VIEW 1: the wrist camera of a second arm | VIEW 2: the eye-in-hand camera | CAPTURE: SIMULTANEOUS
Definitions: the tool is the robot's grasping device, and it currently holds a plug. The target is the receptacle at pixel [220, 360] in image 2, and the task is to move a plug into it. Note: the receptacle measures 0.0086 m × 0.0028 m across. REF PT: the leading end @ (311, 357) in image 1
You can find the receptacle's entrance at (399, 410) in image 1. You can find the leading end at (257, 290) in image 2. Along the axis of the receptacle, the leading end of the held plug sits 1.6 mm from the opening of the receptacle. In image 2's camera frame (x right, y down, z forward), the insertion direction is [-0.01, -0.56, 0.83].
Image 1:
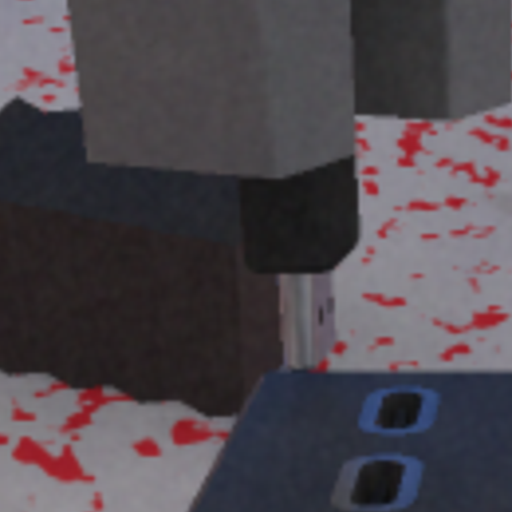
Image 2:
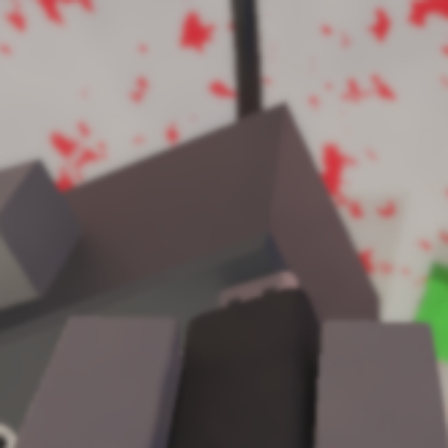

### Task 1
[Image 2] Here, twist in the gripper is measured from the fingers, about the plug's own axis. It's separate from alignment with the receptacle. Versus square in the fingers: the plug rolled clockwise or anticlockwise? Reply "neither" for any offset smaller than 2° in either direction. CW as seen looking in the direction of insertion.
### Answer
anticlockwise

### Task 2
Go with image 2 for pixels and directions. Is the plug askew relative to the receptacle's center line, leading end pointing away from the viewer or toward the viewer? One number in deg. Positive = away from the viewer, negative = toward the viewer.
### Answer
+1

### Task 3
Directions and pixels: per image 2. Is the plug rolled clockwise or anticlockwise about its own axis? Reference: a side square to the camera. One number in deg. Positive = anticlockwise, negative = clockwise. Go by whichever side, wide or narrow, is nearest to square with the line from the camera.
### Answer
+26

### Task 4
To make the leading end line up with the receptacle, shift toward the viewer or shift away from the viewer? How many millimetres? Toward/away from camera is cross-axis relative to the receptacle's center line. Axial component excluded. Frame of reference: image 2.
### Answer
9.9 mm away

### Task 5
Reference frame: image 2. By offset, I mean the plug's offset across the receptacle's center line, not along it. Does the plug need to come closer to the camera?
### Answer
No.

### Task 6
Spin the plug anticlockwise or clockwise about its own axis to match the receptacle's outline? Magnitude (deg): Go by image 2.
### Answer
4° anticlockwise

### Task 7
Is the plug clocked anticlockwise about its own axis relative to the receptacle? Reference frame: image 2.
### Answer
no
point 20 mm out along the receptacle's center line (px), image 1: (387, 104)
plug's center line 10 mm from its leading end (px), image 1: (301, 213)
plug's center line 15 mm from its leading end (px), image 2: (250, 369)
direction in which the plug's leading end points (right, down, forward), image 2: [-0.04, -0.54, 0.84]
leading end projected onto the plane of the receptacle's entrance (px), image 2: (258, 282)
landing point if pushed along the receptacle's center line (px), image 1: (312, 378)

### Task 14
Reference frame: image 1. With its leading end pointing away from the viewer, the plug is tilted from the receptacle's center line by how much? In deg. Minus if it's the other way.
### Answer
-2

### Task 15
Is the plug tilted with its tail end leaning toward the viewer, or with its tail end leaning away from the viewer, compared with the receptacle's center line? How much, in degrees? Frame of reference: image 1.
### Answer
2° away
